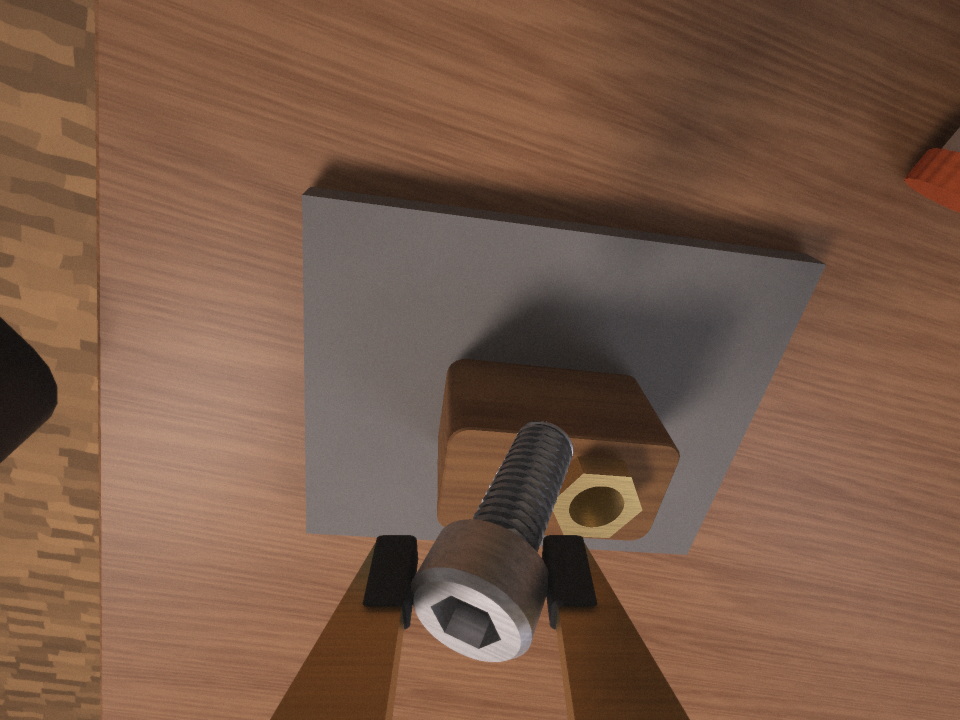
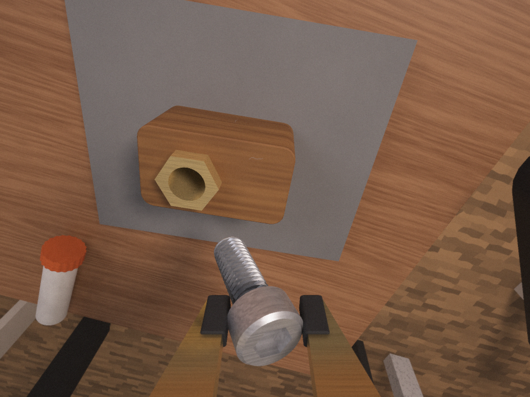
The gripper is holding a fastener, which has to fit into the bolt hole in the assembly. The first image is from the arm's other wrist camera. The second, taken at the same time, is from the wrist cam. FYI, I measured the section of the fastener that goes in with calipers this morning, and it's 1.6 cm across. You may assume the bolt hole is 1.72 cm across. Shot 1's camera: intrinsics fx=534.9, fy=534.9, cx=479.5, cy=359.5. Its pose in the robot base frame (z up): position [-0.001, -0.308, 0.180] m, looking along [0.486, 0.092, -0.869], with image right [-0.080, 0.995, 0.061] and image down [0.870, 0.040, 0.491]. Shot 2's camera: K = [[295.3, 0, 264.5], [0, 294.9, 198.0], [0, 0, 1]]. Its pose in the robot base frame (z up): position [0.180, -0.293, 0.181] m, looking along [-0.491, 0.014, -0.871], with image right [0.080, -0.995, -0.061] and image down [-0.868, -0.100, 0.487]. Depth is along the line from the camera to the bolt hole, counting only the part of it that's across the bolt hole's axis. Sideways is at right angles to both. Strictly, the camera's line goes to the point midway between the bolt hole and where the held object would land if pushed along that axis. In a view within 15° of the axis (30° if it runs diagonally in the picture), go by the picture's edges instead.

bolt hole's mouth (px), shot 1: (596, 507)
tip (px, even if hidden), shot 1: (545, 443)
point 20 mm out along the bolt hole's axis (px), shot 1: (614, 560)
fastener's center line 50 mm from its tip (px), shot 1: (475, 600)
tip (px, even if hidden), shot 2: (229, 249)
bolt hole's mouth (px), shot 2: (186, 184)
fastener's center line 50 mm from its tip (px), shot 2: (267, 331)
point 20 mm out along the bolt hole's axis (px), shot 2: (172, 206)
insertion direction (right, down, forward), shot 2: [0.06, -0.49, 0.87]
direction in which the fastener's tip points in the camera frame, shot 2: [-0.37, -0.43, 0.82]
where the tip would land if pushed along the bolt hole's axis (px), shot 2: (231, 240)
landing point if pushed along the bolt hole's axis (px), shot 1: (541, 427)

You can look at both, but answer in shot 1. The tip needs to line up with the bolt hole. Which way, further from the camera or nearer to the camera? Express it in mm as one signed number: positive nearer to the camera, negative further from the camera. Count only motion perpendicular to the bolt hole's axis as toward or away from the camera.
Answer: -35.5

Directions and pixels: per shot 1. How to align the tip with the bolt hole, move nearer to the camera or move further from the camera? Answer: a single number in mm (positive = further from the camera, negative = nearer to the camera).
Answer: 35.5

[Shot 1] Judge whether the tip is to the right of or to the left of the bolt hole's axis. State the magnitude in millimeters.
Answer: left, 8.6 mm

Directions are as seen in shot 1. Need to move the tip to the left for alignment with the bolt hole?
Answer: no

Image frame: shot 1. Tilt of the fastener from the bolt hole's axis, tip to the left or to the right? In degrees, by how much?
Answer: right, 24 degrees

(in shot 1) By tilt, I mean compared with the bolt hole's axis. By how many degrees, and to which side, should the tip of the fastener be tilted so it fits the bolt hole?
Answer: 24° to the left

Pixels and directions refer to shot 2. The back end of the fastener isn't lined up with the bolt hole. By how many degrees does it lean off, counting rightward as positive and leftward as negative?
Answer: +22°

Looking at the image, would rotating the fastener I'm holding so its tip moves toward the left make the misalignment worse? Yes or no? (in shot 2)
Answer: Yes

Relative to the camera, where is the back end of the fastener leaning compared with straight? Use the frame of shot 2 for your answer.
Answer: Toward the camera

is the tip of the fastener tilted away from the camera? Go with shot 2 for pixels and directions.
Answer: yes
